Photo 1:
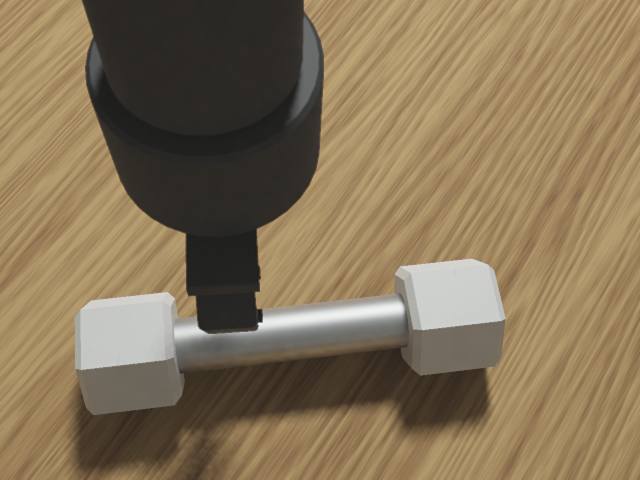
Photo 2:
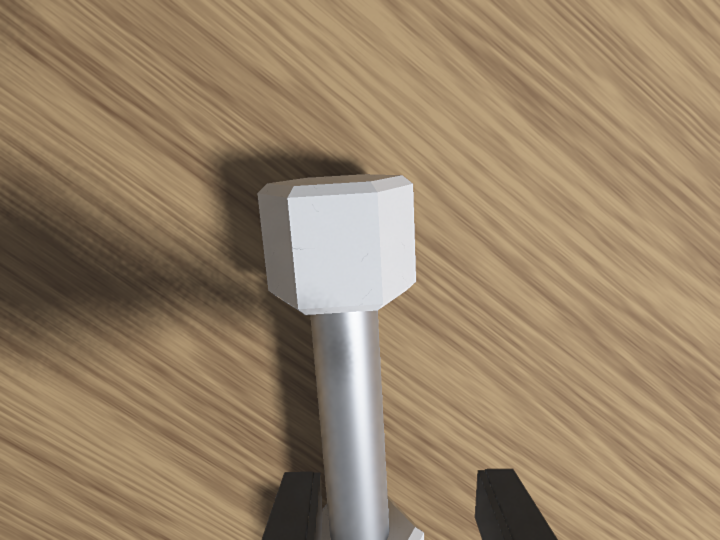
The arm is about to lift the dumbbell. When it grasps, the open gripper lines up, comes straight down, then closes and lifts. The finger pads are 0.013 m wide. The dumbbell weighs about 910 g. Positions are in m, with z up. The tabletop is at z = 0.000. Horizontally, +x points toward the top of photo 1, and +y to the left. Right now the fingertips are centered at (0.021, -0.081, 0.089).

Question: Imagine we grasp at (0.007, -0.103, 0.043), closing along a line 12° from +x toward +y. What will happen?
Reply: The fingers miss it, and close on air.
